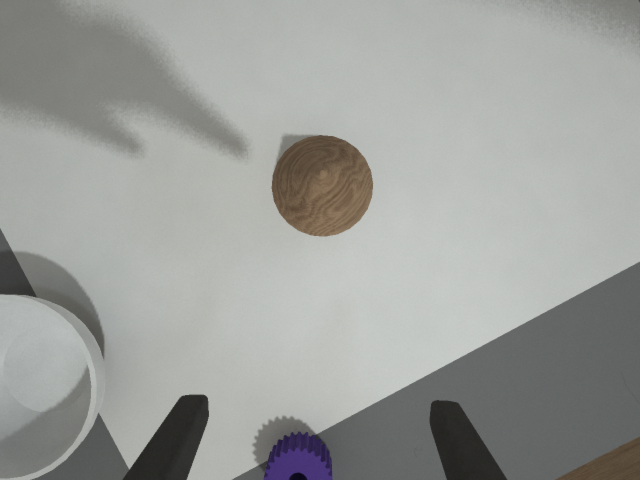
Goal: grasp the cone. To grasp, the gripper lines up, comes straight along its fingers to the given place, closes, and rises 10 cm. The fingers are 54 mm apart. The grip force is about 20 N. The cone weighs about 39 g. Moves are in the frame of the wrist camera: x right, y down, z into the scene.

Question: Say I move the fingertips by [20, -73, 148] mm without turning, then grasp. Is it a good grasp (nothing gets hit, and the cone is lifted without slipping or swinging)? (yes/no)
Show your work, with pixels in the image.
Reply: Open fingertips: [307, 185] and [400, 187]
Their height above the table: 28 mm
Way in: a finger hits the cone at [306, 183].
Answer: no

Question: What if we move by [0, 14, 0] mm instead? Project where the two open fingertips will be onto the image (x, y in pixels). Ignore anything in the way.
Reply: [208, 463] and [430, 468]

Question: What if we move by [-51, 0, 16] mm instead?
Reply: [42, 385] and [234, 390]
